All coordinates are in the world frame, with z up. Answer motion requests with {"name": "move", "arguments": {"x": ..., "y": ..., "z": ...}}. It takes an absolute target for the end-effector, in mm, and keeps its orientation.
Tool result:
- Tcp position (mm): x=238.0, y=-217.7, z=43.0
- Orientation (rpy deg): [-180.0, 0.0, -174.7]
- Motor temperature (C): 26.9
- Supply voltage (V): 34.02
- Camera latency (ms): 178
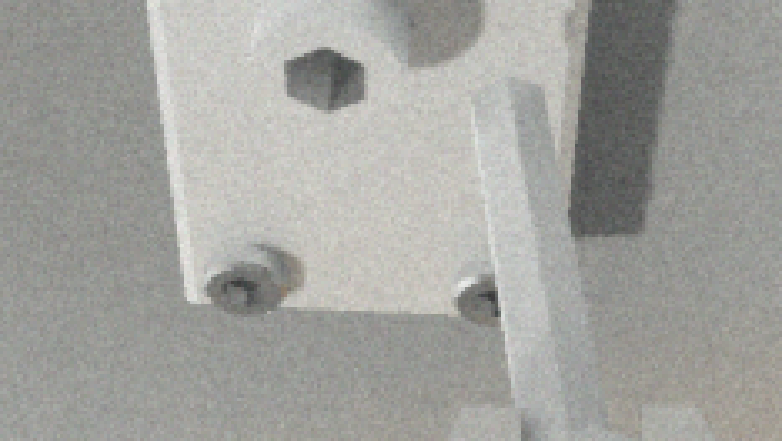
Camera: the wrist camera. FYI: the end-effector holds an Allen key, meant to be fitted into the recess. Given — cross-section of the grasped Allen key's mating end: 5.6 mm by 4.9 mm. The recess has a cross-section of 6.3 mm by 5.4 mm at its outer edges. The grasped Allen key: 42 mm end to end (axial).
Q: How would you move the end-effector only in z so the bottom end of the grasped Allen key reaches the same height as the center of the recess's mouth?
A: {"name": "move", "arguments": {"x": 238.0, "y": -217.7, "z": 42.5}}
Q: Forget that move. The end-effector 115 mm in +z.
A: {"name": "move", "arguments": {"x": 238.0, "y": -217.7, "z": 158.0}}
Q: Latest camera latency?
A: 178 ms
